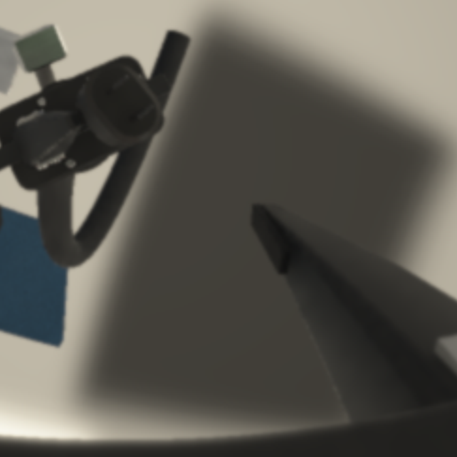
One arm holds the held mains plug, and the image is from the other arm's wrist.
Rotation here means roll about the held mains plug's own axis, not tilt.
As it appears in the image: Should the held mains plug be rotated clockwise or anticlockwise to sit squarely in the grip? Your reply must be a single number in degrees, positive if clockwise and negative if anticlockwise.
15
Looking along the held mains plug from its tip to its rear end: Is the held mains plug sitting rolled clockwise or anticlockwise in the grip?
anticlockwise
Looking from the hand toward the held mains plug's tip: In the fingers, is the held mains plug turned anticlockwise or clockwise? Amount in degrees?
15 degrees clockwise
